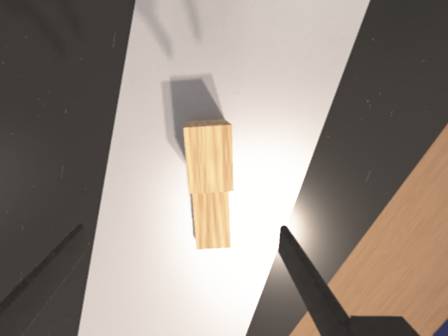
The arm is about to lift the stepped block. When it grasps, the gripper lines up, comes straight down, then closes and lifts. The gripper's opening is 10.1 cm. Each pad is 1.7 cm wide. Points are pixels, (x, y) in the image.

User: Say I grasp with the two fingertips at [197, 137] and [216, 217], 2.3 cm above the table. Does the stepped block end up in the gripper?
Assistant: No
